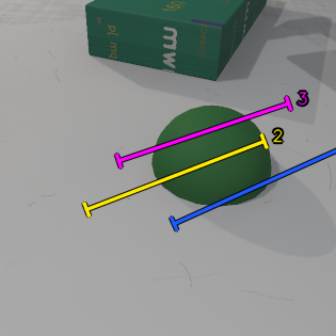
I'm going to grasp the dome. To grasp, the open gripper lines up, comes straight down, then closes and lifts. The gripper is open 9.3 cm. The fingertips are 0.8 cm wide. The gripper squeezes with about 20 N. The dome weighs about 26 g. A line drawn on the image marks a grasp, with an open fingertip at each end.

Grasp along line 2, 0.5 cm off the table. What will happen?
It's held firmly, and lifts cleanly.
